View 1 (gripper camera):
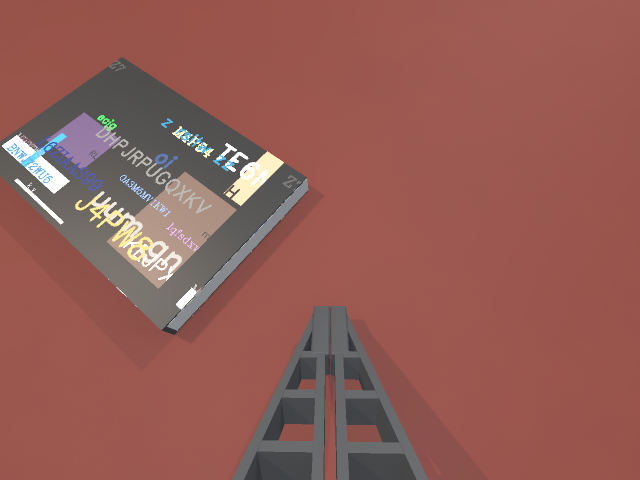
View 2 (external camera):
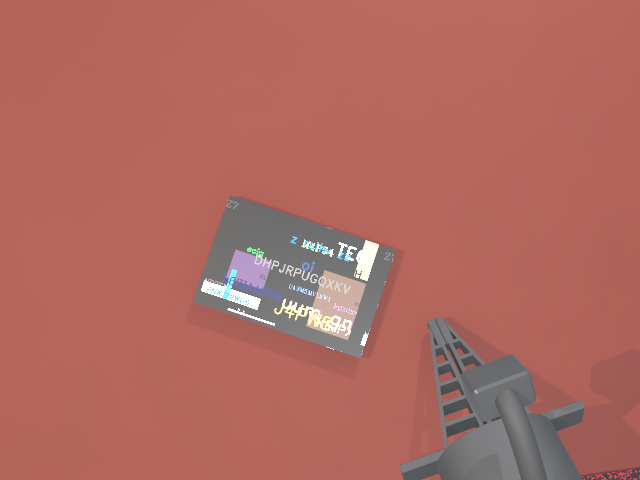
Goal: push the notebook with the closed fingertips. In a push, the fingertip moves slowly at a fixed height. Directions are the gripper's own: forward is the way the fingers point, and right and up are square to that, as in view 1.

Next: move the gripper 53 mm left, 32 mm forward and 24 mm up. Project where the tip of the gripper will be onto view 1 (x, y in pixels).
[212, 227]

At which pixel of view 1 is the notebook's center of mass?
[143, 173]

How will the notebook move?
It slides along with almost no turn.

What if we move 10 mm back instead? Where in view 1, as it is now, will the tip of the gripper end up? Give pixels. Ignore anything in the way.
[329, 334]

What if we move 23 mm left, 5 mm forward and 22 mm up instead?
[268, 263]

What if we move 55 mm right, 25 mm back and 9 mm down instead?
[491, 385]
